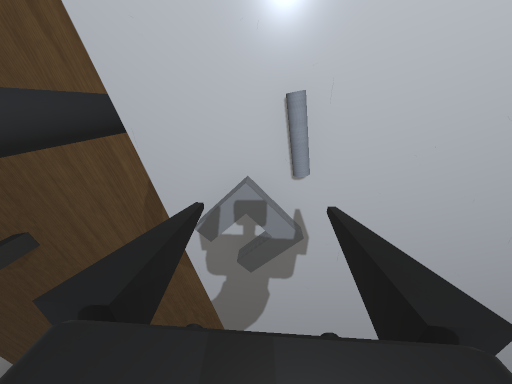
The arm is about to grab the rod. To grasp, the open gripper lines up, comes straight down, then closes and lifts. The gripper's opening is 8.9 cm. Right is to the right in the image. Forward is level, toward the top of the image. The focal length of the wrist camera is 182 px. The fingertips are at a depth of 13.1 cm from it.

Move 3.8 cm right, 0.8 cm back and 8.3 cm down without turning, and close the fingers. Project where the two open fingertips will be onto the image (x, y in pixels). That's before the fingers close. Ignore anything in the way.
[259, 176] and [338, 178]

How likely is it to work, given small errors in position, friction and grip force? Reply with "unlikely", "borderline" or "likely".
unlikely

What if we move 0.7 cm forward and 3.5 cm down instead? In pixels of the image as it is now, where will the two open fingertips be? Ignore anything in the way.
[215, 178] and [316, 181]

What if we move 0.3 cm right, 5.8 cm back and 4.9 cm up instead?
[195, 323] and [339, 333]

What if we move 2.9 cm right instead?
[243, 206] and [369, 210]

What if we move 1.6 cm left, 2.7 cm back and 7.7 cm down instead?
[213, 192] and [289, 194]
